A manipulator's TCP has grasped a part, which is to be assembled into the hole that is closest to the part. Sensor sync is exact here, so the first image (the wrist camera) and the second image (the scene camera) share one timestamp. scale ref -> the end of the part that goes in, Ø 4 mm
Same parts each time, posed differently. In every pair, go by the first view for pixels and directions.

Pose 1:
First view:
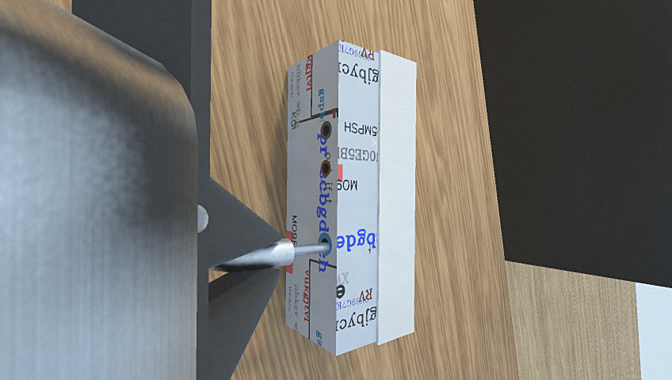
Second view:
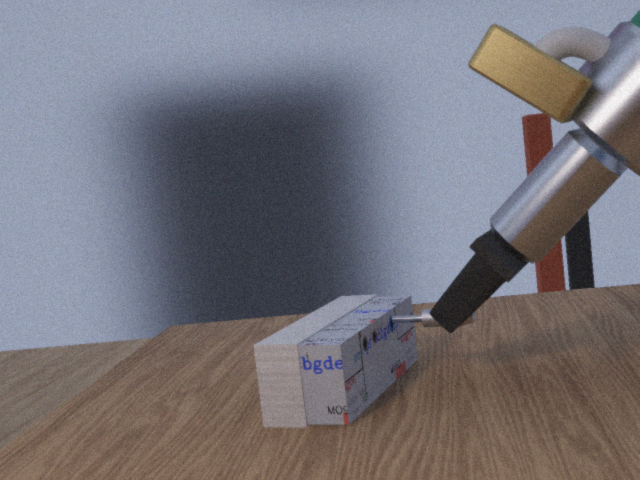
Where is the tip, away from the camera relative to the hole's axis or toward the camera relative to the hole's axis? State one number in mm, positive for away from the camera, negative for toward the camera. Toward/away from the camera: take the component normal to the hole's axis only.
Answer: -2.0

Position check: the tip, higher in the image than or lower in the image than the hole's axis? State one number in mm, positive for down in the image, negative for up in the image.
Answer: 1.3

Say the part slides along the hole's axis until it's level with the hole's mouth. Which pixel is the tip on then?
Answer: (328, 247)

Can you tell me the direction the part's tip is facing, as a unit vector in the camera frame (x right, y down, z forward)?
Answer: [0.79, 0.01, 0.61]

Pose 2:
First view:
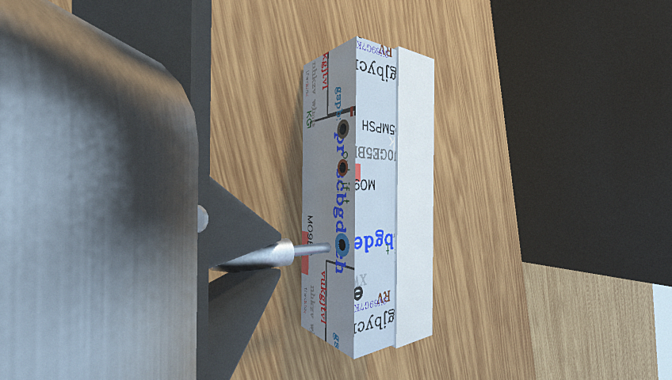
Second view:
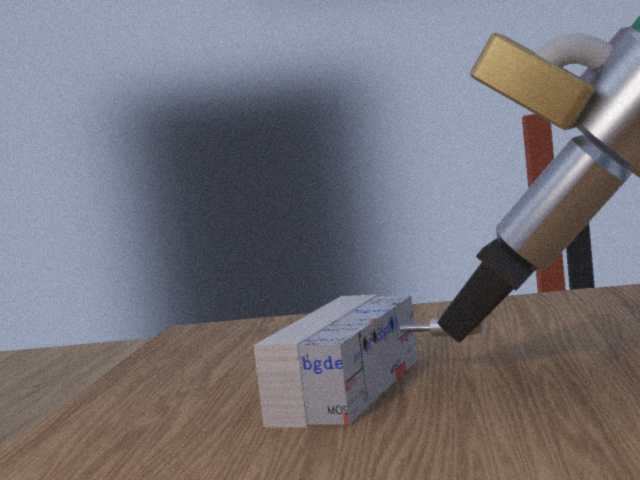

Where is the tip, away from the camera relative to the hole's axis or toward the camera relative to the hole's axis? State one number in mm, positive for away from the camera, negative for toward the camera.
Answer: 3.2

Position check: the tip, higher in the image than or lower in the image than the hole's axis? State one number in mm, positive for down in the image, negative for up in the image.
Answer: 0.3

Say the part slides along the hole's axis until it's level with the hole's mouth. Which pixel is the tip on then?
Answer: (337, 246)

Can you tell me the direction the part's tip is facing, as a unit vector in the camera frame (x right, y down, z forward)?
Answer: [0.81, 0.01, 0.59]

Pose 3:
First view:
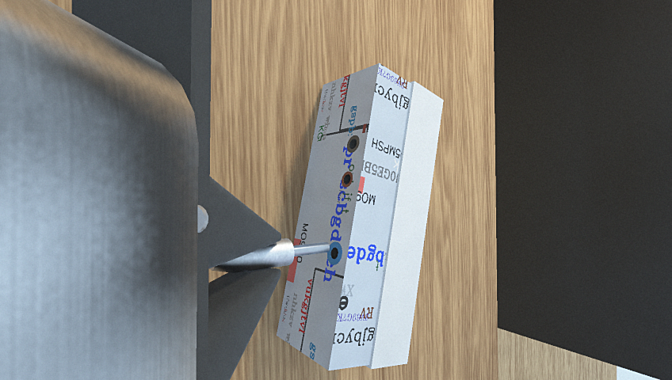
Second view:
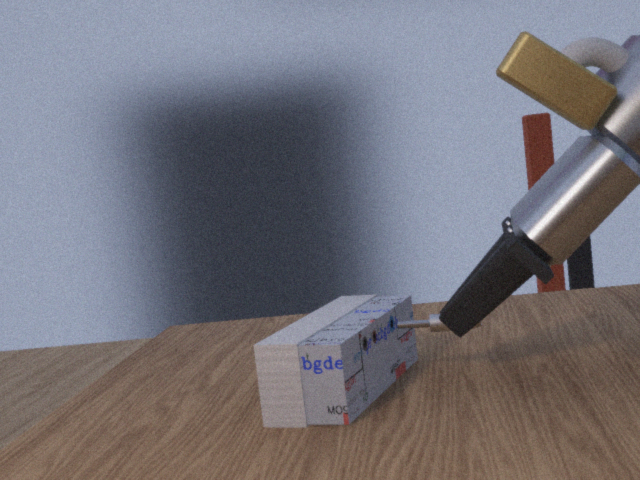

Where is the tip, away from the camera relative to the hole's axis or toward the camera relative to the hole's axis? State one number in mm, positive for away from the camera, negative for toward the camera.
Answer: 0.4

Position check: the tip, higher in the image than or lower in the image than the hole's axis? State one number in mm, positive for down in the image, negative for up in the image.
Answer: -2.0

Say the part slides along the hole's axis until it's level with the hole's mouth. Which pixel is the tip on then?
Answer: (334, 248)

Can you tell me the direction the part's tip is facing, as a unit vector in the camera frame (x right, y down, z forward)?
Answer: [0.79, 0.01, 0.61]

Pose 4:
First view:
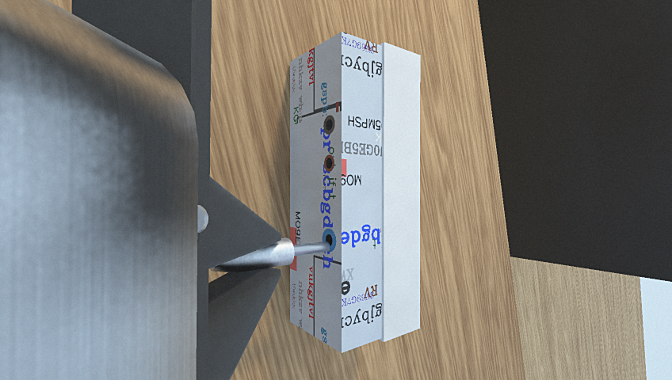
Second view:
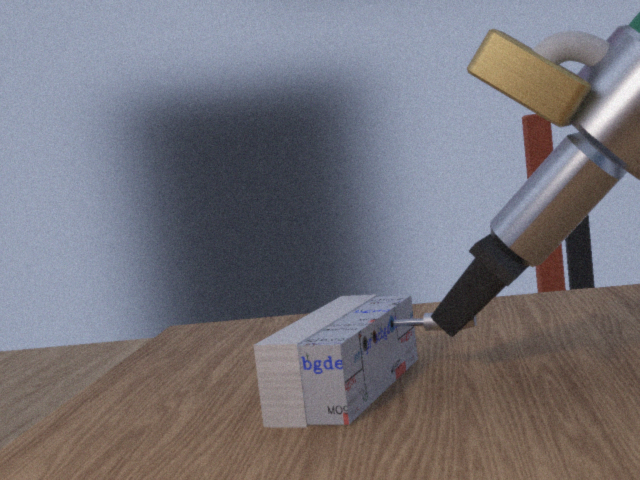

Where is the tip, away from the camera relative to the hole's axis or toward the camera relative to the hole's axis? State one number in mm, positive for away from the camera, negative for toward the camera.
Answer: 0.6

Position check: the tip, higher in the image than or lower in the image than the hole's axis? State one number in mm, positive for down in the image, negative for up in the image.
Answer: 2.3

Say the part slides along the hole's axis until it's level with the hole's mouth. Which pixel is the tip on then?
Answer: (328, 246)

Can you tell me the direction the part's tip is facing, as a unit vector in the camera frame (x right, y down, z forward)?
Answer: [0.79, 0.00, 0.61]

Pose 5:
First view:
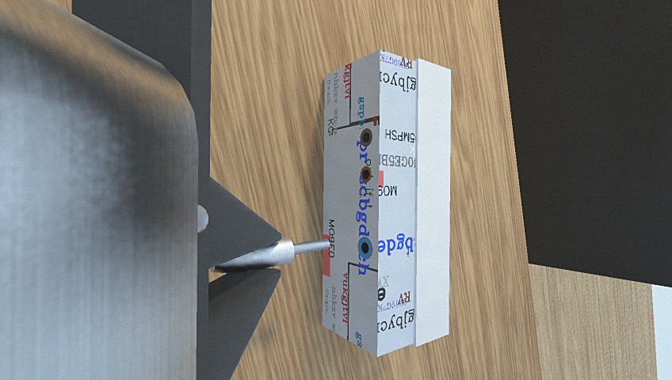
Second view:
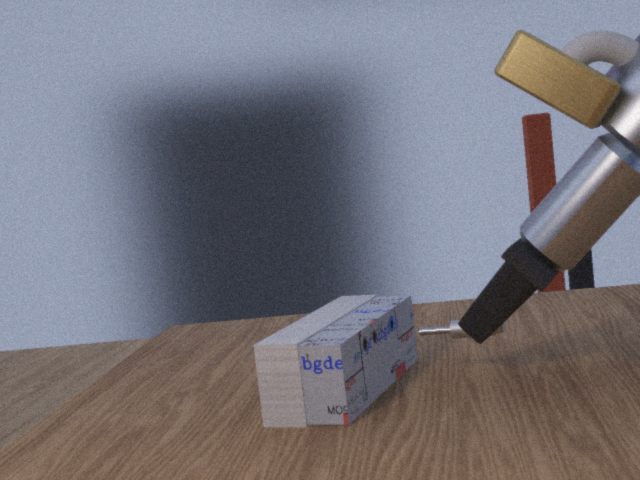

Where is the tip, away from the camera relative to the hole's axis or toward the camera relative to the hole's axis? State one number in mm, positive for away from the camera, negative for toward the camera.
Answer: 3.8

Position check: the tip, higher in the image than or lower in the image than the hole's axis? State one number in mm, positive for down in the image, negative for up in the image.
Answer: -3.3

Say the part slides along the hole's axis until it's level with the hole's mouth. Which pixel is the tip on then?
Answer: (358, 240)

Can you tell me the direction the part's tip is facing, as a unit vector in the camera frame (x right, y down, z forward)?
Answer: [0.79, -0.03, 0.61]

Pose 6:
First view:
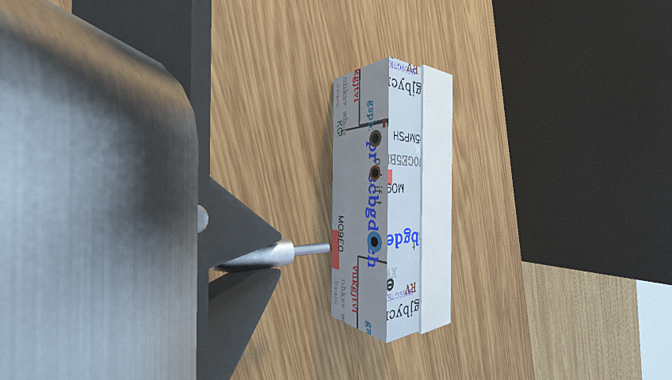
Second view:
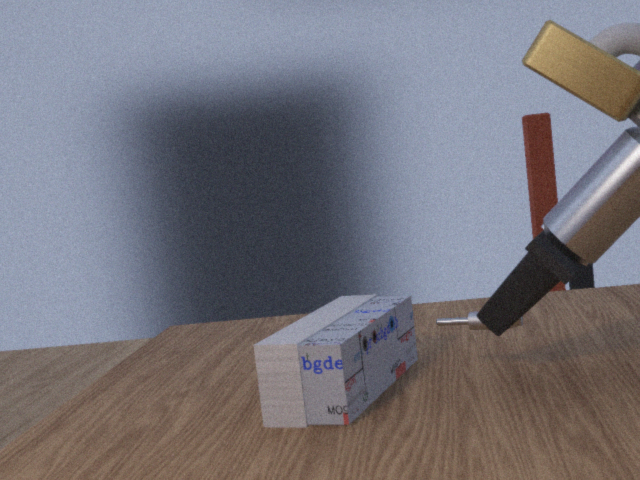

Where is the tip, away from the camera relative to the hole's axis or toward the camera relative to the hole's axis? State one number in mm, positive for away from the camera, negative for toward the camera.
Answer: 0.0

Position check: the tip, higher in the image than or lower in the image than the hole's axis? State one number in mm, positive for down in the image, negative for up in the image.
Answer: 0.0

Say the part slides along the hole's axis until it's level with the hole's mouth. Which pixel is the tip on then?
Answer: (374, 241)

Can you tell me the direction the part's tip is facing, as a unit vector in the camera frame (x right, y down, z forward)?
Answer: [0.79, 0.01, 0.61]
